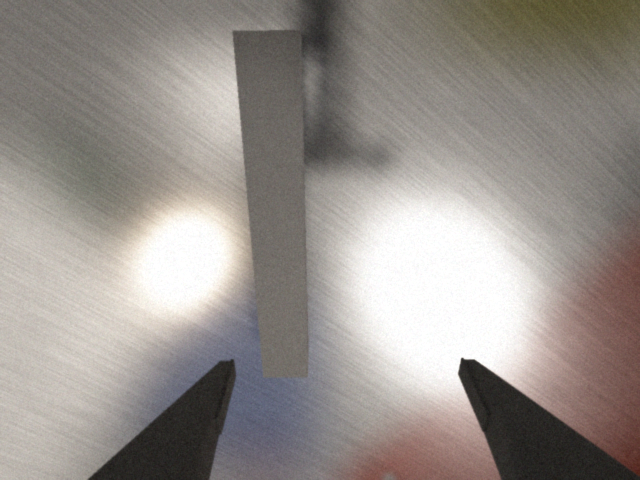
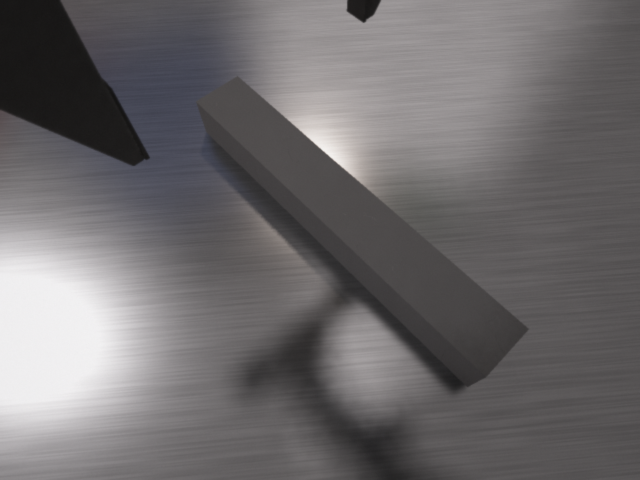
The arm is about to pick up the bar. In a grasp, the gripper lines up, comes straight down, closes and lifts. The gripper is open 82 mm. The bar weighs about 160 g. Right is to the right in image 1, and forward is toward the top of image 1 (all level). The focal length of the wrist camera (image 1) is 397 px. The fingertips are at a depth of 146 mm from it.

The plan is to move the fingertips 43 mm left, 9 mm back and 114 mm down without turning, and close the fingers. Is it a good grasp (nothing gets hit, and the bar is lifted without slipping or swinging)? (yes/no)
yes

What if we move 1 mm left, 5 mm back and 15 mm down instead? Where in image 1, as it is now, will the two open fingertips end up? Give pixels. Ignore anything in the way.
(240, 351) and (442, 349)

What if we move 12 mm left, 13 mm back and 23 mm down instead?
(221, 352) and (410, 350)

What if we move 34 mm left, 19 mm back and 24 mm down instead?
(172, 360) and (357, 359)
